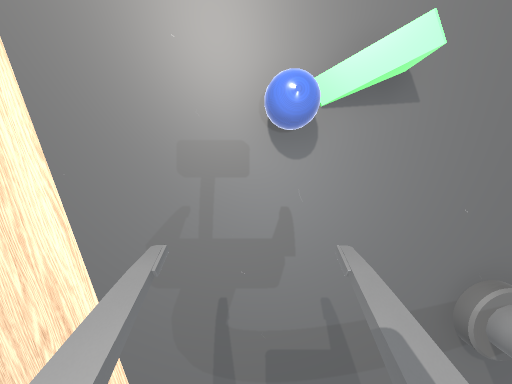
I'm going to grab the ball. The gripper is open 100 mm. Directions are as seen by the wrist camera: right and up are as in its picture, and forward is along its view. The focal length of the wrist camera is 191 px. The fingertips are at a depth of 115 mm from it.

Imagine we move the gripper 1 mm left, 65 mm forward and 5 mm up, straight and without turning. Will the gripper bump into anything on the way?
No

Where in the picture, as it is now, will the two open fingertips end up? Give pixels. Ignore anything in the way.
[199, 221] and [305, 221]

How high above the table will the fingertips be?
44 mm
